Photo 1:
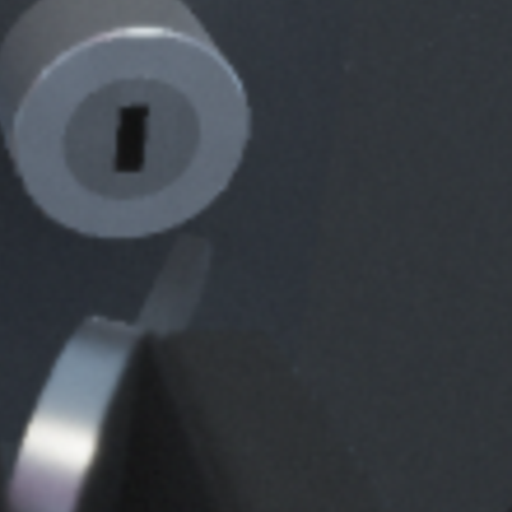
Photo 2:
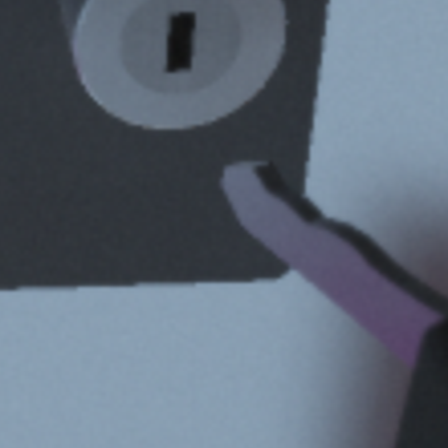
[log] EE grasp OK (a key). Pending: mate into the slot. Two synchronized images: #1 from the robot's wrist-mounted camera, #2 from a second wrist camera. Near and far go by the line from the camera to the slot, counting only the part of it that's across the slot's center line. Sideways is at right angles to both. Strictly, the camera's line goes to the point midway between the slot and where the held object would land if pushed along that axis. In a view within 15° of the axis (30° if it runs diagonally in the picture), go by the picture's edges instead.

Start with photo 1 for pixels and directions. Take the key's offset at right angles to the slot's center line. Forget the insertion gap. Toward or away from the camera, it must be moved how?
Away from the camera
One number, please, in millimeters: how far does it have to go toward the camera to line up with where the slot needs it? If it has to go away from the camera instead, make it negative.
-0.9 mm
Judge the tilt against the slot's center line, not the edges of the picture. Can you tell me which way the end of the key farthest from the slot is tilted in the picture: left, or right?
Left
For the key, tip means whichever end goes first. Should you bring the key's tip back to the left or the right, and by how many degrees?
The left, 22°
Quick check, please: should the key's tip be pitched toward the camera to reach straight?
Yes
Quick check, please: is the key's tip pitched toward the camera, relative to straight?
No
